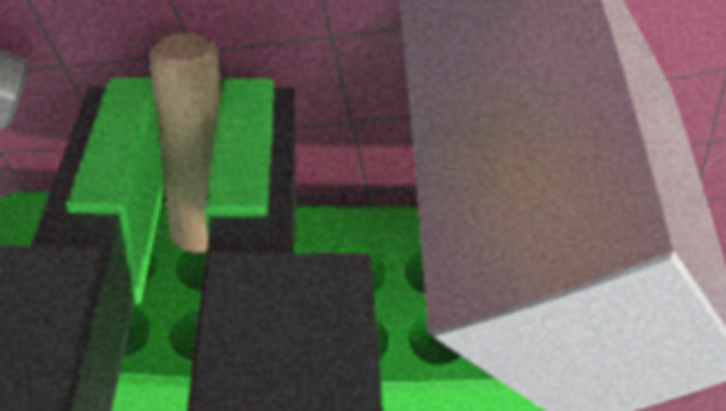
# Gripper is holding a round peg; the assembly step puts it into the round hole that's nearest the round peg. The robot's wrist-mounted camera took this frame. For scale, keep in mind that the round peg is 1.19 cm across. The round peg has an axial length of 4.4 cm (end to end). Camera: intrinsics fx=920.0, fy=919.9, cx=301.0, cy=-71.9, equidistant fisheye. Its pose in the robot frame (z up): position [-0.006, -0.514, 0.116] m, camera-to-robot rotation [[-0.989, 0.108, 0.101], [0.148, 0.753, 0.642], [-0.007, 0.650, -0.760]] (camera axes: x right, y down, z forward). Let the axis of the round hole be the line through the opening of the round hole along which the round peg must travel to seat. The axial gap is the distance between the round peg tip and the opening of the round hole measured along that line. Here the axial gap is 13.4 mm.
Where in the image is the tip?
[201, 235]
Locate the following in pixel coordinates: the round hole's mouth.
[204, 266]
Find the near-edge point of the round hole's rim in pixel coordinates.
[206, 292]
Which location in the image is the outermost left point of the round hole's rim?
[175, 269]
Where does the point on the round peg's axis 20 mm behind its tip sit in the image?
[193, 156]
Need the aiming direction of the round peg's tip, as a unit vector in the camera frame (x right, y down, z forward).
[0.01, 0.92, 0.39]
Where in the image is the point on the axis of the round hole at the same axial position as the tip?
[201, 235]
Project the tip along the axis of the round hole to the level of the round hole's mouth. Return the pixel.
[204, 267]
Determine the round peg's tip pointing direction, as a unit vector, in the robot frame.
[0.12, 0.94, 0.31]
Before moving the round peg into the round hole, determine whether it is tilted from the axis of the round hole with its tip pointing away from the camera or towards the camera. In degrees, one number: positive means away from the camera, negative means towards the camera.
-18
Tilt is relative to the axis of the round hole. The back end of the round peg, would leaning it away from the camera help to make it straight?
No
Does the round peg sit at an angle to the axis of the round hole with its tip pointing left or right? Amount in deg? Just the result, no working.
0°
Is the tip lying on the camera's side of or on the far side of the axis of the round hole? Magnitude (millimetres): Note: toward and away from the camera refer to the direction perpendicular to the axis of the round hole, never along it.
0.1 mm to the camera's side
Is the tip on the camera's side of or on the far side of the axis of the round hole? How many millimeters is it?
0.1 mm to the camera's side
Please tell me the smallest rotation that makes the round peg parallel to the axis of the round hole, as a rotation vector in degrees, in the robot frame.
[-17, 3, -3]
